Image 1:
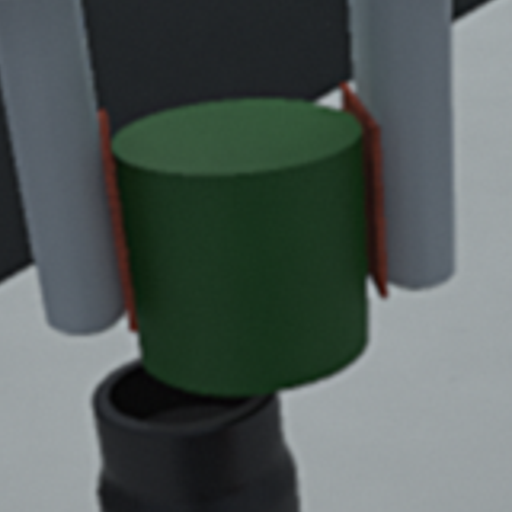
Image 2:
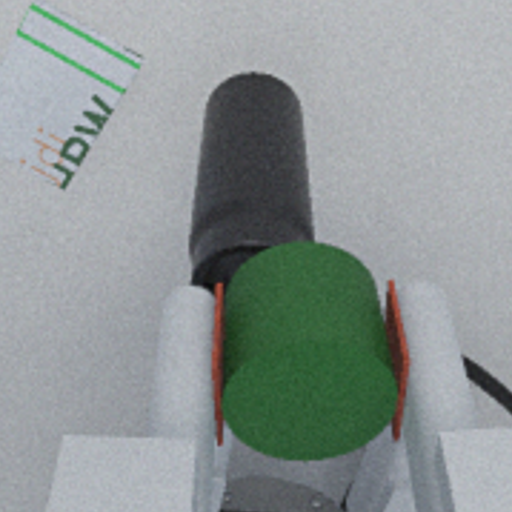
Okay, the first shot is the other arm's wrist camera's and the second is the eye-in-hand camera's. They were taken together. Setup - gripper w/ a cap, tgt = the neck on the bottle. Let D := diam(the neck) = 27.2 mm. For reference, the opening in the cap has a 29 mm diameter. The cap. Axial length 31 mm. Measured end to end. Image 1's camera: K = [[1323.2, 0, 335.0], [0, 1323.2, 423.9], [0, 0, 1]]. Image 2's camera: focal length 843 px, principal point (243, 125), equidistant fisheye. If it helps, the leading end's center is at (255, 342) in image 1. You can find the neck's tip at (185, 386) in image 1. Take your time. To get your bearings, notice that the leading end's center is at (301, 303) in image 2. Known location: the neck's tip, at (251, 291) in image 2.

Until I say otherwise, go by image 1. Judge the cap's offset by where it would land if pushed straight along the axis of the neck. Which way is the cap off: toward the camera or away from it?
Away from the camera, 1.3 mm.
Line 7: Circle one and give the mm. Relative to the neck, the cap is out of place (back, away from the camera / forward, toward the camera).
Back, away from the camera, 1.3 mm
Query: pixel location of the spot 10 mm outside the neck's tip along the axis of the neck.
(176, 323)
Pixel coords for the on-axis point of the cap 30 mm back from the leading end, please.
(237, 138)
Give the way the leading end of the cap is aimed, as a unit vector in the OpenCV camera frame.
[0.05, 0.87, 0.49]
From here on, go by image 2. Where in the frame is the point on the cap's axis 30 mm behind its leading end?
(310, 403)
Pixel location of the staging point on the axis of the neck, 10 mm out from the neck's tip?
(251, 321)
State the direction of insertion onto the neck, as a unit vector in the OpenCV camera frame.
[0.02, -0.46, 0.89]
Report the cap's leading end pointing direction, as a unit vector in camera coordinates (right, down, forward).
[0.00, -0.46, 0.89]
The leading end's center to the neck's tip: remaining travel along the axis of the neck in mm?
5.0 mm
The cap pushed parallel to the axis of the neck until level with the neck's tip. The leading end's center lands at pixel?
(300, 288)
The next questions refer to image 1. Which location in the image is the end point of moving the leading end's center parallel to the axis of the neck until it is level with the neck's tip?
(258, 373)
